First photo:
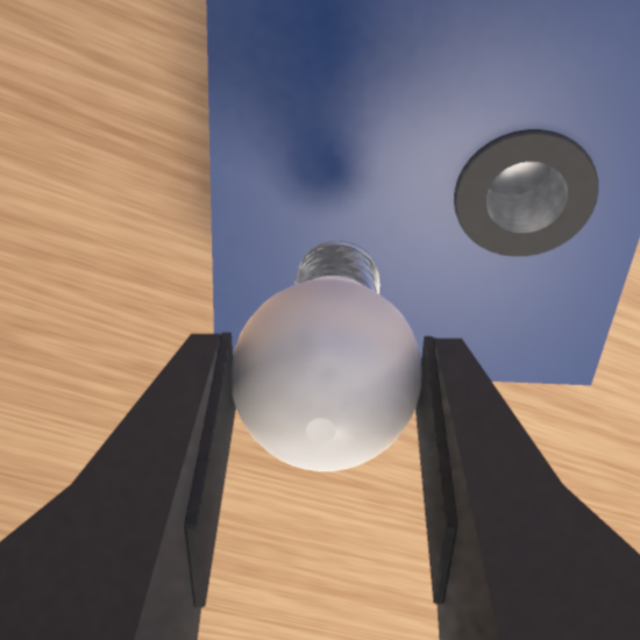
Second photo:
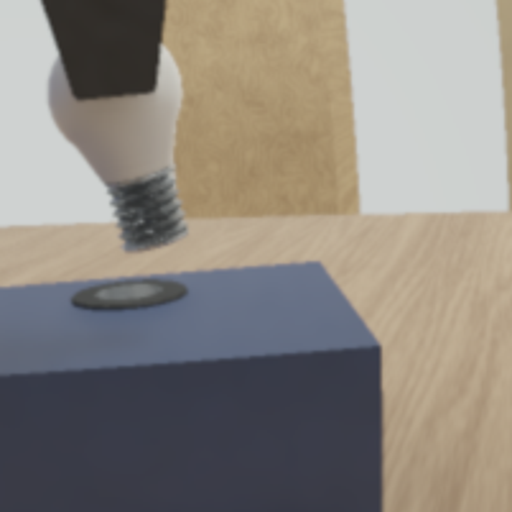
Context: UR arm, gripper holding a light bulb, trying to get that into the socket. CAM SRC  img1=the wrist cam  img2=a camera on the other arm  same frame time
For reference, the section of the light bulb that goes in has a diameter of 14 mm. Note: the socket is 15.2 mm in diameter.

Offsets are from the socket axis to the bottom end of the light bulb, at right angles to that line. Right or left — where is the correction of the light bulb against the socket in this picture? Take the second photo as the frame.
Left
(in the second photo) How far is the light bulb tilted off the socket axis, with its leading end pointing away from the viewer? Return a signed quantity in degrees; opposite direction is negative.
3
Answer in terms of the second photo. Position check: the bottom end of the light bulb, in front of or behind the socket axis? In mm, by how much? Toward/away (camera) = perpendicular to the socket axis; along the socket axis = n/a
in front, 34.4 mm
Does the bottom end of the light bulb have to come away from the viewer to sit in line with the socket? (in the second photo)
yes
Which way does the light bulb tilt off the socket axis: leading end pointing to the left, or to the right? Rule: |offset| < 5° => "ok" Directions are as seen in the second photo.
right
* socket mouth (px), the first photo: (527, 198)
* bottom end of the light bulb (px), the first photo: (338, 276)
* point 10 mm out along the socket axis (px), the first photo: (537, 227)
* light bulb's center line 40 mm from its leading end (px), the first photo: (322, 417)
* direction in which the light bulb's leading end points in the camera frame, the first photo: [-0.03, -0.41, 0.91]
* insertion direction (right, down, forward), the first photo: [-0.07, -0.57, 0.82]
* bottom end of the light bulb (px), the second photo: (156, 241)
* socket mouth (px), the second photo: (128, 291)
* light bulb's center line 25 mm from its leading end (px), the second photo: (121, 117)
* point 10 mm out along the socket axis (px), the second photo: (124, 248)
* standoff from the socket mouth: 16.6 mm
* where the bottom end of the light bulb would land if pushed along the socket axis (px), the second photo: (163, 324)
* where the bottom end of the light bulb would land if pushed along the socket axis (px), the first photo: (339, 223)
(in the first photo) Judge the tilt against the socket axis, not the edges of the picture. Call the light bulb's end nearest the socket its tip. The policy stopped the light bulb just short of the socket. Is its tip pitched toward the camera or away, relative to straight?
Its tip is pitched away from the camera.
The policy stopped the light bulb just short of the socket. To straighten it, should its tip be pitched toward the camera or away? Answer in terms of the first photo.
Its tip should be pitched toward the camera.
